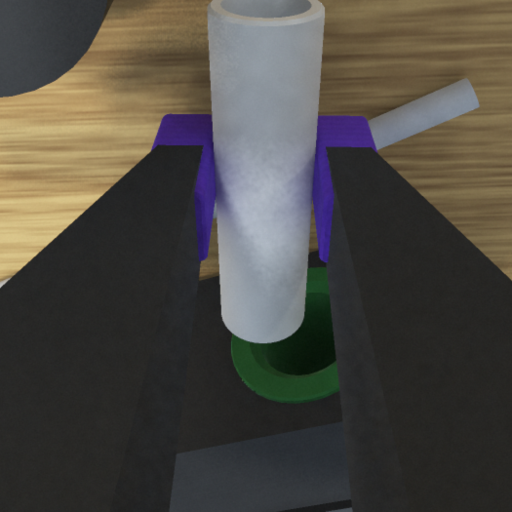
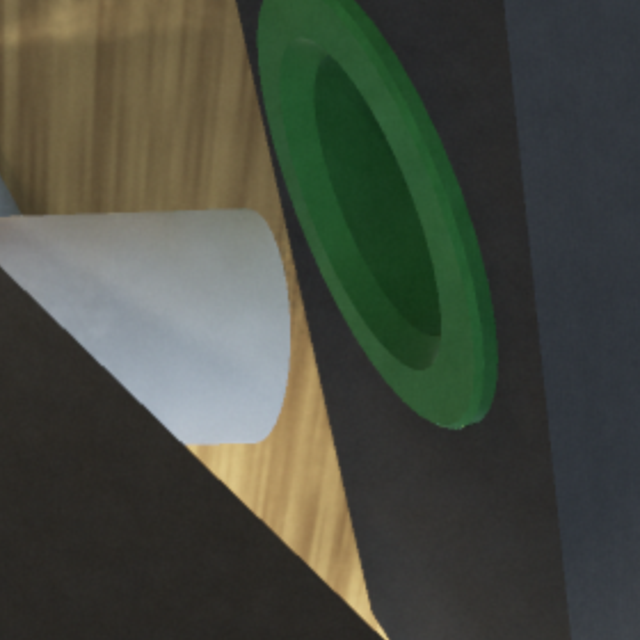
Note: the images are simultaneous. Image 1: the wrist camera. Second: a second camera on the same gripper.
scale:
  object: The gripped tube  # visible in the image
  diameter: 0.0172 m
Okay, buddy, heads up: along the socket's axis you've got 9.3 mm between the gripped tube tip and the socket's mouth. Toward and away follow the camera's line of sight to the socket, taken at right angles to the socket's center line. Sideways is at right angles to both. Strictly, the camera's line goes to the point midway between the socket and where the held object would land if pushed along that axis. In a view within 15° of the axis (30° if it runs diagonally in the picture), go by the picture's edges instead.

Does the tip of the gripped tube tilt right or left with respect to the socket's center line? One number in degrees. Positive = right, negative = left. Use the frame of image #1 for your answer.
-20

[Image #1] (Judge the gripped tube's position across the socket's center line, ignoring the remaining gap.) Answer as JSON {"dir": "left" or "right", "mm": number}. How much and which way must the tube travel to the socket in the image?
{"dir": "right", "mm": 6.0}
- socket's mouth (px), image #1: (303, 326)
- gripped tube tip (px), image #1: (263, 309)
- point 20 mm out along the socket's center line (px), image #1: (273, 264)
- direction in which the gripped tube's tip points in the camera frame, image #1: [-0.01, 0.84, 0.54]
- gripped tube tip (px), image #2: (247, 325)
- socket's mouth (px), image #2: (353, 205)
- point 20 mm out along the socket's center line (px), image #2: (82, 304)
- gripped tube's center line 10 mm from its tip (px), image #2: (110, 330)
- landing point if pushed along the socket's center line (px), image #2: (373, 280)
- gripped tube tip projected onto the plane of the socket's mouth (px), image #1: (277, 336)

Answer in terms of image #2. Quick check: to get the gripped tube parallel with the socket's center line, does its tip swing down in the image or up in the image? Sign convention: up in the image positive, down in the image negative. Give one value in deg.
18

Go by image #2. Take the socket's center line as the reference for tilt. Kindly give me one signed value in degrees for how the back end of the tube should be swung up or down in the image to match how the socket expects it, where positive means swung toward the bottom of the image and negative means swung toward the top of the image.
+18°
